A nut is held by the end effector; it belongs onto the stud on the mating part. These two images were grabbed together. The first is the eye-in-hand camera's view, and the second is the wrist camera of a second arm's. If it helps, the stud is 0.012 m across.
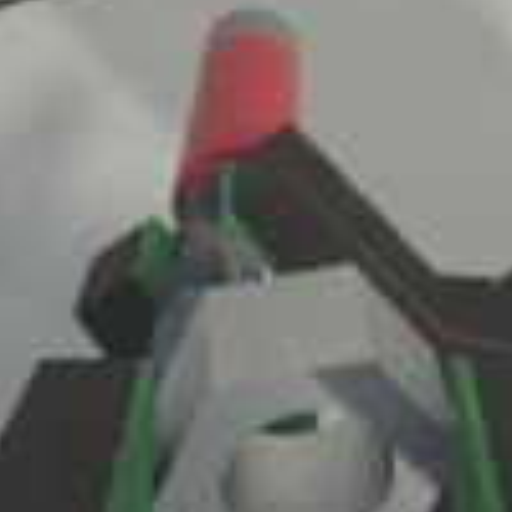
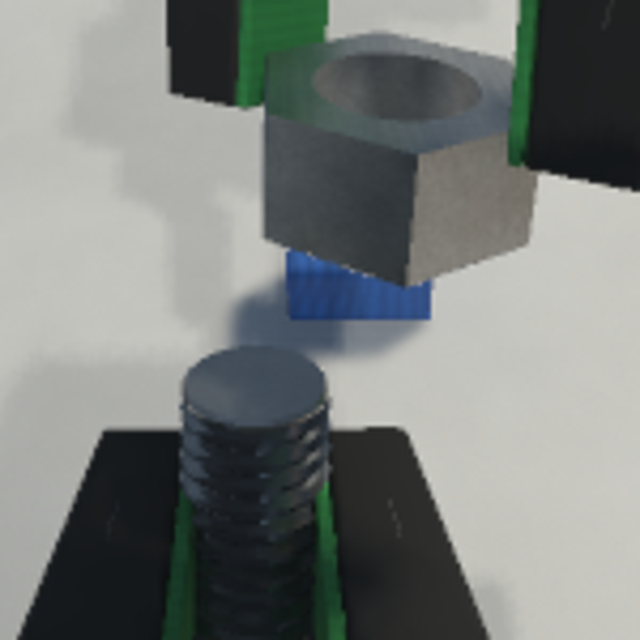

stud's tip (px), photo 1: (216, 348)
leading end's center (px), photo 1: (293, 374)
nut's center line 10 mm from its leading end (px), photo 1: (308, 478)
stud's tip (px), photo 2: (255, 380)
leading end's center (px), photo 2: (386, 205)
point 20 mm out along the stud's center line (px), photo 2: (256, 132)
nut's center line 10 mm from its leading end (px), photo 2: (396, 86)
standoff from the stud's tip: 13.7 mm
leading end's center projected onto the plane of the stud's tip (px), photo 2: (381, 369)
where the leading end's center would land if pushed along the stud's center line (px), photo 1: (295, 275)
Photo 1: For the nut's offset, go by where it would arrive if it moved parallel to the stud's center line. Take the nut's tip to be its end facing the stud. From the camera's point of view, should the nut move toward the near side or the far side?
Toward the far side.
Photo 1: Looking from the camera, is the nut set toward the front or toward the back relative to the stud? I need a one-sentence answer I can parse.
It is set toward the front.
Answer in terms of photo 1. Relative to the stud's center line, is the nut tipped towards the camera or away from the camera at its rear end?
away
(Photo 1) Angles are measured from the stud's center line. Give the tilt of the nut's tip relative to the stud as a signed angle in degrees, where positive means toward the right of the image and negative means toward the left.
-7°
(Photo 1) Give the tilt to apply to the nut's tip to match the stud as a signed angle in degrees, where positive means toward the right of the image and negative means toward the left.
+7°
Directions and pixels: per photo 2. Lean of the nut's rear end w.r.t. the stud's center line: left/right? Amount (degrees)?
right, 2°
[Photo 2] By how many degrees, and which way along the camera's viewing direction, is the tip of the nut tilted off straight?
9° away from the camera
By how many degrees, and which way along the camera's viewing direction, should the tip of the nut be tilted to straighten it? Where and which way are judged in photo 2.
9° toward the camera
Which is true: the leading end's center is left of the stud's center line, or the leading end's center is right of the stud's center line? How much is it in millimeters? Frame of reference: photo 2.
right, 9.9 mm
